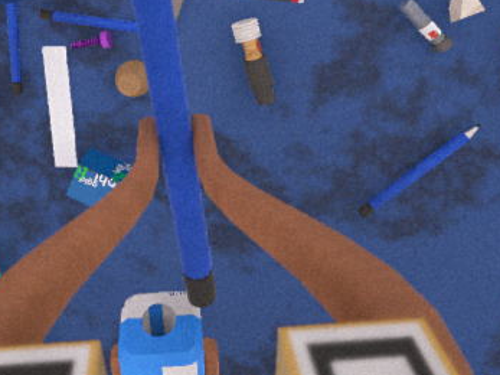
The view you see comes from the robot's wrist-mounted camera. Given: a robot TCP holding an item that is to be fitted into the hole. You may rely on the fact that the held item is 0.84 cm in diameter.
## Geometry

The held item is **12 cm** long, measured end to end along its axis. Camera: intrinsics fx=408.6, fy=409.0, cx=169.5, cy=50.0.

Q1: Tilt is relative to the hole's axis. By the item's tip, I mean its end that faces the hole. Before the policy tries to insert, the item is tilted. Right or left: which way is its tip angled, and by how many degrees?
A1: Right, 5 degrees
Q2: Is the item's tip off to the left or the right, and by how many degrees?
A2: The right, 5°
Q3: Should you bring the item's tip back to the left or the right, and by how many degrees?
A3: The left, 5°
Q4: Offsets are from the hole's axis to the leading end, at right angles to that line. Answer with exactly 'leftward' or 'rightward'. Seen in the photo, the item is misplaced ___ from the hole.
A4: rightward
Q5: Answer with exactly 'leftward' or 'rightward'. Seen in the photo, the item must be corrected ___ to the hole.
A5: leftward
